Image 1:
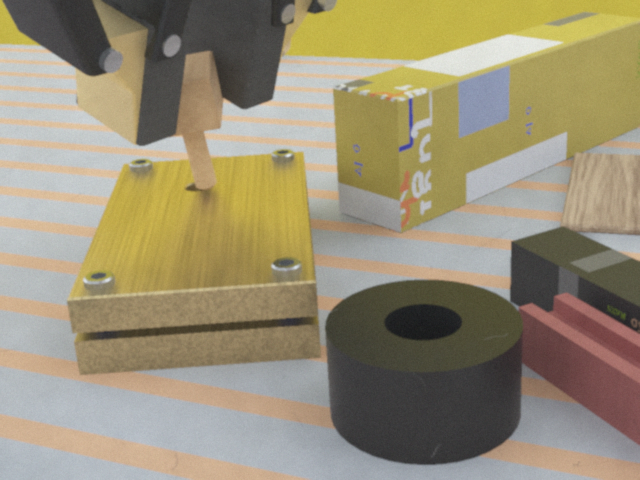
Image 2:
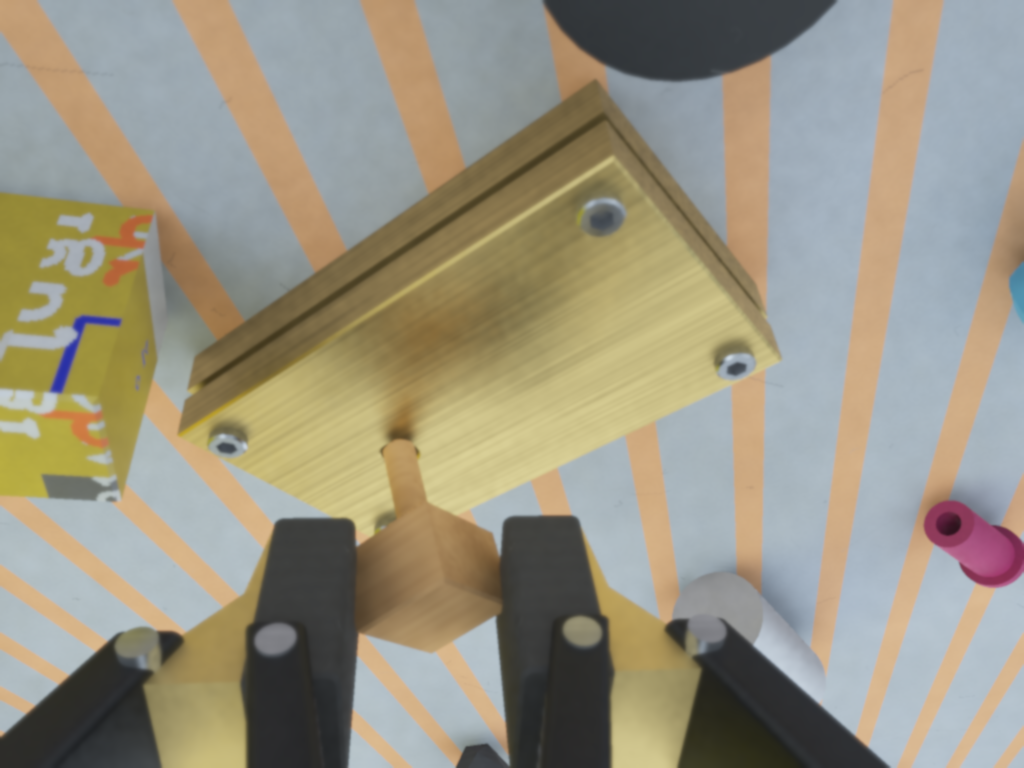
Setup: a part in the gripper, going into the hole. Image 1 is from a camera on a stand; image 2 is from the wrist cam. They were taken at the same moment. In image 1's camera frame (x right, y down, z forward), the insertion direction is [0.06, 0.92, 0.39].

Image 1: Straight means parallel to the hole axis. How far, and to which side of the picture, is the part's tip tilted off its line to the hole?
7.7° to the right

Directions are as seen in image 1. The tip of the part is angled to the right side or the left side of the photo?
It is angled to the right side.

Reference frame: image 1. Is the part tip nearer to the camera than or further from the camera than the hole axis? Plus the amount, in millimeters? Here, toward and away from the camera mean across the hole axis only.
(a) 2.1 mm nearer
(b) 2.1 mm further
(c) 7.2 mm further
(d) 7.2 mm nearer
a

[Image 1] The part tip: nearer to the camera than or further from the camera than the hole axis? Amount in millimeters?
Nearer, 2.1 mm

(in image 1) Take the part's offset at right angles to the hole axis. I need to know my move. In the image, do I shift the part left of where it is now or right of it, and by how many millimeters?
Left of it, 2.2 mm

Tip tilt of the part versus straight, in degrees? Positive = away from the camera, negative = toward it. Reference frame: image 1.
+8.3°
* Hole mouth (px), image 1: [197, 186]
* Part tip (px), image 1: [207, 186]
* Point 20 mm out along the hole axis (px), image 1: [188, 106]
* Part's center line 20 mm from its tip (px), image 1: [187, 112]
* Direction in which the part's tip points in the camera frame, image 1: [0.17, 0.83, 0.53]
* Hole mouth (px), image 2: [399, 454]
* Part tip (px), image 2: [397, 445]
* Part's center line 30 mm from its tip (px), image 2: [436, 615]
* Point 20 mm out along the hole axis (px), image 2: [397, 564]
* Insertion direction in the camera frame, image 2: [-0.06, -0.77, 0.64]
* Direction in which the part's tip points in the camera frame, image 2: [-0.26, -0.74, 0.62]
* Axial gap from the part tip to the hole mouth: 0.5 mm
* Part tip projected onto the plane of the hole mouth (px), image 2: [397, 443]
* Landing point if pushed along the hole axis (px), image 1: [207, 188]

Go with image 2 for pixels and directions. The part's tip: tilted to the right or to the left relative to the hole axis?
Left

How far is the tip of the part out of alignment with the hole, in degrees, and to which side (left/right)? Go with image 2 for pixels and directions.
11.2 degrees, left
